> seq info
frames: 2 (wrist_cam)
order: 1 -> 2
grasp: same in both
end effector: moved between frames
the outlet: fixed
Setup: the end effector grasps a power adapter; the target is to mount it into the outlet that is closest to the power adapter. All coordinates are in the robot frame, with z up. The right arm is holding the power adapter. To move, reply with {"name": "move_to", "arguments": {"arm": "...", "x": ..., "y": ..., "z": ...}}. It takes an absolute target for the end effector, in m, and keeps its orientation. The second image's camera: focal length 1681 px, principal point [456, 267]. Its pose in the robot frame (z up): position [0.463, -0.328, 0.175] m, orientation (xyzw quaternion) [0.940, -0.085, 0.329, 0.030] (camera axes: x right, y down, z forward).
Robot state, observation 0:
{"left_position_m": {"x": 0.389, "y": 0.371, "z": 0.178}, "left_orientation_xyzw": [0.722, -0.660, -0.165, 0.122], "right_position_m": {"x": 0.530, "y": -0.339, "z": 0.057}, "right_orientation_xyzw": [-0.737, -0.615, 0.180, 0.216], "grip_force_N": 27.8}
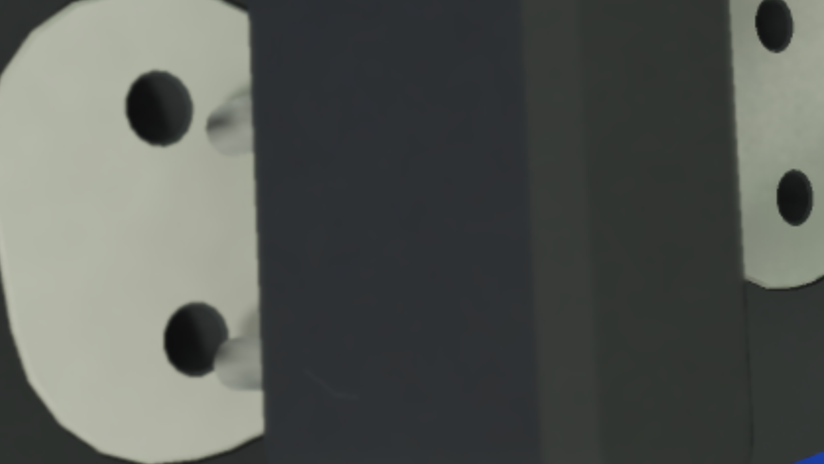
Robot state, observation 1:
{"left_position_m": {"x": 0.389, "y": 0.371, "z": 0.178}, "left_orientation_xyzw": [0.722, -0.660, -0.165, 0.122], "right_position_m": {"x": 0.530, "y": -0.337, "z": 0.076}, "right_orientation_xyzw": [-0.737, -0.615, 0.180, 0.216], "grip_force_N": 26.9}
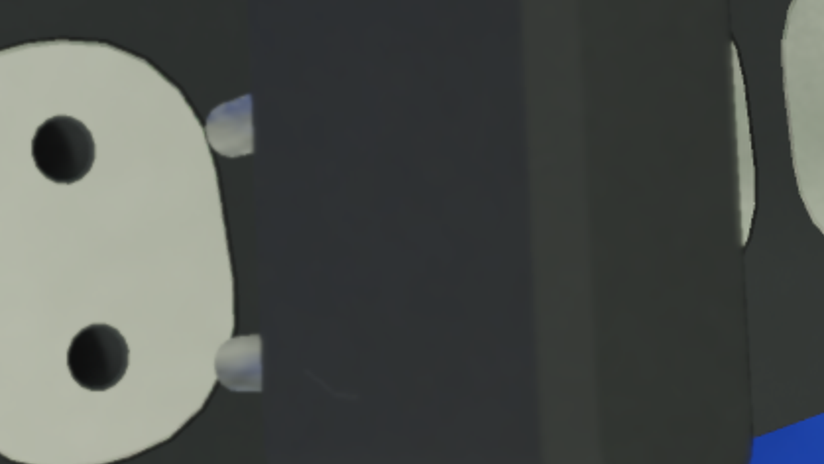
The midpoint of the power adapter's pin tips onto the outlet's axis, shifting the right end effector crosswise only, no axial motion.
{"name": "move_to", "arguments": {"arm": "right", "x": 0.527, "y": -0.337, "z": 0.076}}

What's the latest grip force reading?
26.9 N

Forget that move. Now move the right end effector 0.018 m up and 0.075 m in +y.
{"name": "move_to", "arguments": {"arm": "right", "x": 0.530, "y": -0.262, "z": 0.094}}
